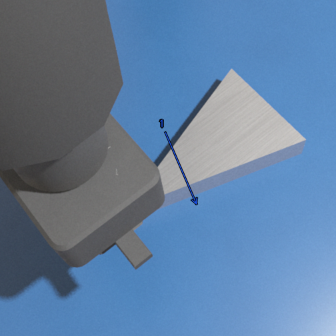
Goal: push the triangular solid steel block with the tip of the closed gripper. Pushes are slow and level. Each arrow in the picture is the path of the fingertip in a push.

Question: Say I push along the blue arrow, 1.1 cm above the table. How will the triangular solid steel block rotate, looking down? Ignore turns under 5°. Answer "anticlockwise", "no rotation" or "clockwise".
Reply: anticlockwise
